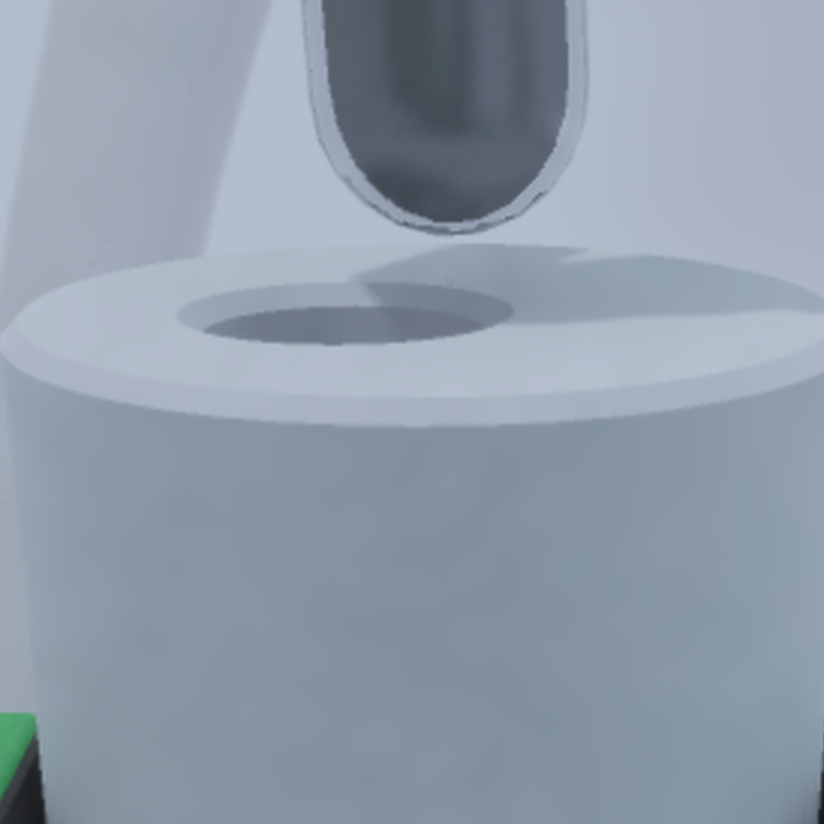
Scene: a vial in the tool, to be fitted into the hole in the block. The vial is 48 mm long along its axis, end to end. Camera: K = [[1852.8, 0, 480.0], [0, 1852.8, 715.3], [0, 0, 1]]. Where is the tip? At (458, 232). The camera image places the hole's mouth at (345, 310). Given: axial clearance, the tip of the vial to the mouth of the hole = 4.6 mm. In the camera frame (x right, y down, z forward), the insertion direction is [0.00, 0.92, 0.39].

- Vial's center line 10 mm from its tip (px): (448, 71)
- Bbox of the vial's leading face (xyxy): [431, 230, 485, 235]
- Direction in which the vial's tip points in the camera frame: [0.06, 0.94, 0.32]
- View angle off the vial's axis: 85.7 deg
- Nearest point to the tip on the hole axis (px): (343, 238)
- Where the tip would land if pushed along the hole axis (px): (458, 303)
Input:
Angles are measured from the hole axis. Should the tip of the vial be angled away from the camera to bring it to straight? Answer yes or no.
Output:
yes
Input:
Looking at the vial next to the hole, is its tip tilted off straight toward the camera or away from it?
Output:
Its tip is tilted off toward the camera.
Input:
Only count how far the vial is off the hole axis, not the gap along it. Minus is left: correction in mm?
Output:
-7.5 mm
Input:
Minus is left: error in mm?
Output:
7.5 mm
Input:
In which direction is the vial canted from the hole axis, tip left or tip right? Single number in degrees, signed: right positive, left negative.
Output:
3.4
